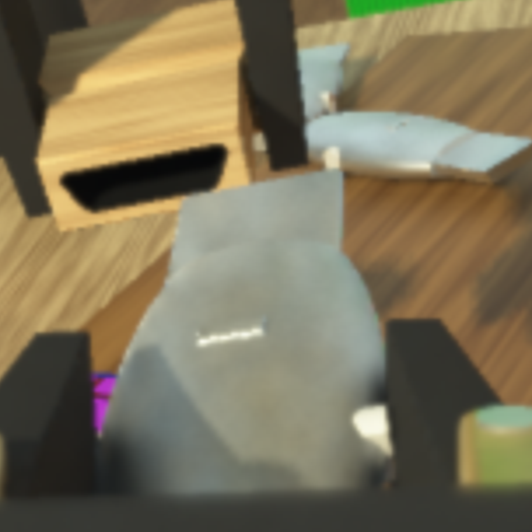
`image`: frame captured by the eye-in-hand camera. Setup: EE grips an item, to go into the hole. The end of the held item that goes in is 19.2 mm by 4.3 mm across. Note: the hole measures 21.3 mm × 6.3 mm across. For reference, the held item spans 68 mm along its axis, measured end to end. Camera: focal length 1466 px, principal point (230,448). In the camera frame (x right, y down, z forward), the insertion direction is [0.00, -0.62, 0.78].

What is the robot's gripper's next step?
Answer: Swing the item's tail end 4 degrees right, pivoting on its tip. Turn it 2 degrees clockwise, as seen from its tail end. Move the item 14.2 mm left and 3.6 mm away from the camera. Then slide it straight in.
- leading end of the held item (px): (265,197)
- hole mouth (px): (146,180)
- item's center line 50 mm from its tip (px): (237,474)
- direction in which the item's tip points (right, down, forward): [0.07, -0.63, 0.77]
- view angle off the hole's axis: 28 degrees
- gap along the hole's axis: 10.0 mm
